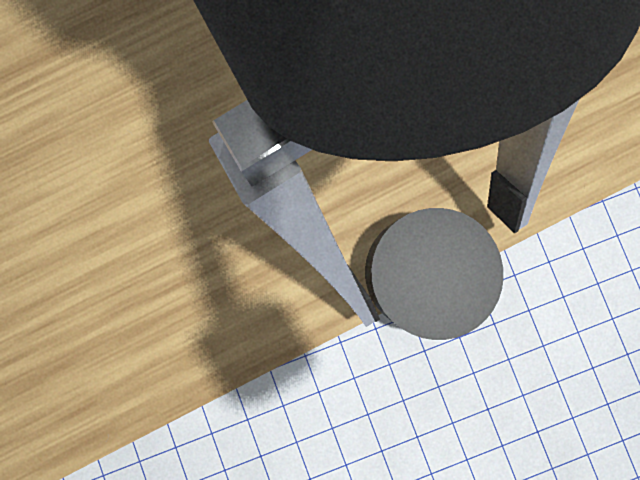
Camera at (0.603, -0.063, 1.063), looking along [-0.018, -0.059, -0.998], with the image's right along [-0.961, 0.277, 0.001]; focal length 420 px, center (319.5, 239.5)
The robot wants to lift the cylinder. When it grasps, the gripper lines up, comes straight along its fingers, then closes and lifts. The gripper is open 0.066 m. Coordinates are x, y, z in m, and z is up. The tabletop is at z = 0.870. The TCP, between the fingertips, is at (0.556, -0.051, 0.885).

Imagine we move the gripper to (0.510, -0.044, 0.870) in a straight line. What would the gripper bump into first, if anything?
The cylinder
